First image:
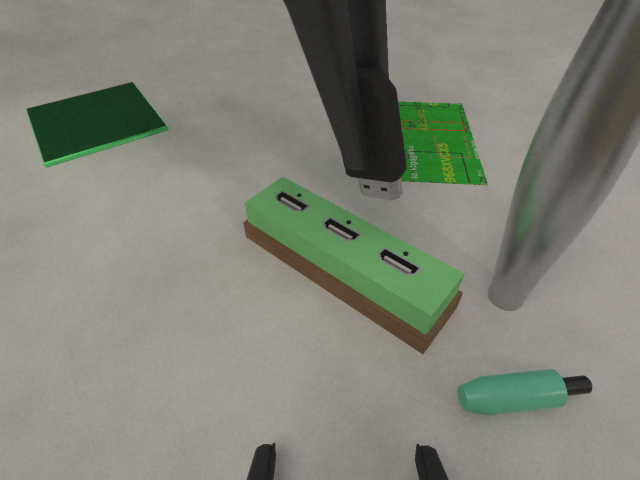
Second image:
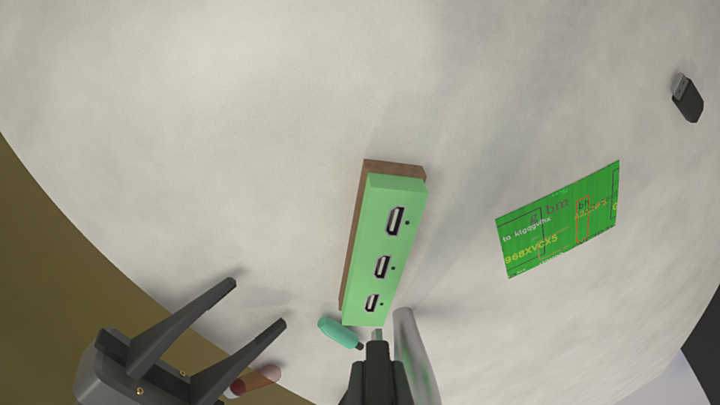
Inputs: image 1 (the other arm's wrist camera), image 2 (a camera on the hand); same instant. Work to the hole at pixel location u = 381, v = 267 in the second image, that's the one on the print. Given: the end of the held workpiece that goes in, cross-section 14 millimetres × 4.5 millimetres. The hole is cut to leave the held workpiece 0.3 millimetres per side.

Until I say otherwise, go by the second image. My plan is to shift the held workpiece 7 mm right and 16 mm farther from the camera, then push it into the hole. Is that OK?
No. That move goes the wrong way. Swing the held workpiece's back end 2° right and 14° farther from the camera, pivoting on its tip. Roll it 9° clockwise, as seen from its back end. Shift the held workpiece 7 mm right and 16 mm closer to the camera. Then push it straight in.
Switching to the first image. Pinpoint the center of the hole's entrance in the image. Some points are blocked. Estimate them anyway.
[340, 229]
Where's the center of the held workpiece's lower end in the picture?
[380, 194]
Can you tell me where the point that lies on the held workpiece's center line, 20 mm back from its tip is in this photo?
[370, 140]
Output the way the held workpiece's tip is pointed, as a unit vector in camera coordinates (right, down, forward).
[0.24, 0.74, 0.63]
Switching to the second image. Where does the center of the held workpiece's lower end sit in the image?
[376, 339]
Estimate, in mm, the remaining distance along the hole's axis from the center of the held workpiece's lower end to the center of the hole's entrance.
28 mm
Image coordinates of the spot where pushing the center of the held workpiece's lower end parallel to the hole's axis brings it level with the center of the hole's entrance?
[370, 291]
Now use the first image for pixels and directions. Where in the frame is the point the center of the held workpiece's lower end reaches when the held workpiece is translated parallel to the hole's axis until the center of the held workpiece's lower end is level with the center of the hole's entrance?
[373, 253]
